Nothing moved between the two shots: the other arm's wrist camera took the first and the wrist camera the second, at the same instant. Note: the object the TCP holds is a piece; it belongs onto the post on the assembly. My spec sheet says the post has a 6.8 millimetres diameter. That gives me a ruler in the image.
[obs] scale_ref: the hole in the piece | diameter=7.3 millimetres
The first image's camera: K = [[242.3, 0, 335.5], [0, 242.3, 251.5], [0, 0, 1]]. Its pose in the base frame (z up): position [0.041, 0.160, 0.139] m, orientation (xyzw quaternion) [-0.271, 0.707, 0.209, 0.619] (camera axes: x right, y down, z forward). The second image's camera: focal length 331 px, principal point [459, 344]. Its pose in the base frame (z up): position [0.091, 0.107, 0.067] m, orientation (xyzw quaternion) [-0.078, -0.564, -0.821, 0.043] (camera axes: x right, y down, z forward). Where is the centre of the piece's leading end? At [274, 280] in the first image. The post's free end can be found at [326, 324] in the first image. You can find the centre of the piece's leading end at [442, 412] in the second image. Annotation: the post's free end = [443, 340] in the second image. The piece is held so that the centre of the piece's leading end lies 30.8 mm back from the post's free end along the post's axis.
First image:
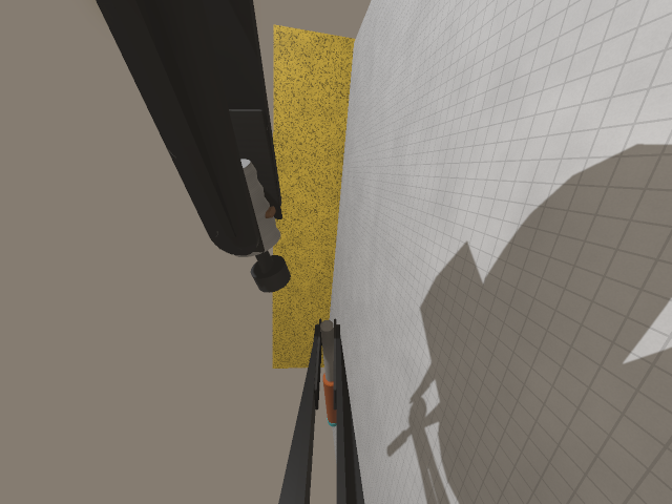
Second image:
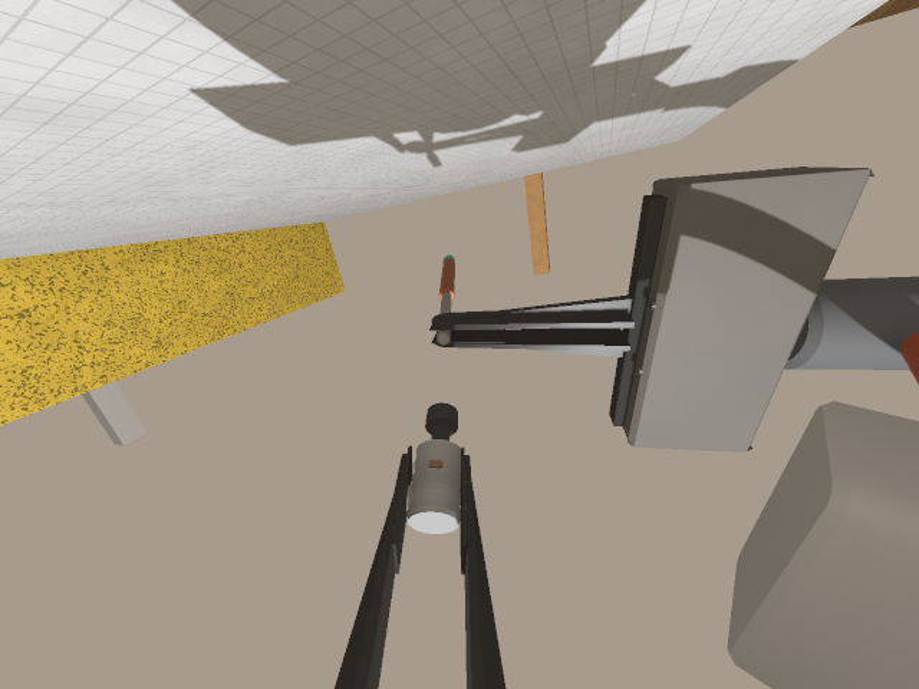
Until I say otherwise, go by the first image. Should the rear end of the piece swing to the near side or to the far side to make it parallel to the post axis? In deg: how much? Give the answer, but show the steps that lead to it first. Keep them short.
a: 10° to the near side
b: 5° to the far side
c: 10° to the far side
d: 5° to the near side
Leading end at [274, 280]
10 mm back along its center line: [266, 263]
If it were straight, that would be at [270, 263]
The difference has a component of 1.4 px to the far side
At about 1.61 px/mm, that's 1.4 / 1.61 = 0.9 mm
Its rear end leans asin(0.9 / 10) = 5° that way, so its leading end points to the near side
=> d
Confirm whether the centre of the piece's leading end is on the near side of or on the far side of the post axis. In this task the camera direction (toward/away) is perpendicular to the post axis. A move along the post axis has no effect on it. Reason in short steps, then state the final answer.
The first image: leading end at [274, 280], post at [326, 324]
The second image: leading end at [442, 412], post at [443, 340]
Let g be the gap along the axis, d the offset away from the first image's camera, and s the offset to the right in the first image
s ≈ -20.6 mm
In the first image it looks 20.0 mm out along the axis: 0.55 g + 0.83 d + 0.12 s = 20.0
In the second image it looks 2.2 mm across the axis (right is positive): -0.92 d - 0.4 s = 2.2
Solving: g = 31.0 mm, d = 6.6 mm
=> far side
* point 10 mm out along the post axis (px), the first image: [326, 312]
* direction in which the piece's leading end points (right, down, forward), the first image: [0.18, 0.78, 0.60]
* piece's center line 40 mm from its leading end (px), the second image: [435, 497]
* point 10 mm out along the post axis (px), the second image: [442, 350]
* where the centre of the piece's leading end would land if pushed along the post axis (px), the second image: [444, 375]
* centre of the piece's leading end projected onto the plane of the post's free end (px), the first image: [285, 321]
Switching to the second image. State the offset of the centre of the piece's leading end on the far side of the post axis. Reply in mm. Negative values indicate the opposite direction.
+21.6
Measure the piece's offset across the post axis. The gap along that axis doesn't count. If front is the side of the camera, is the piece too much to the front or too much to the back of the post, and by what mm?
Too much to the back, 21.6 mm.
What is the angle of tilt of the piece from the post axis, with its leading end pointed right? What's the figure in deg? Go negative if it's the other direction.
+1
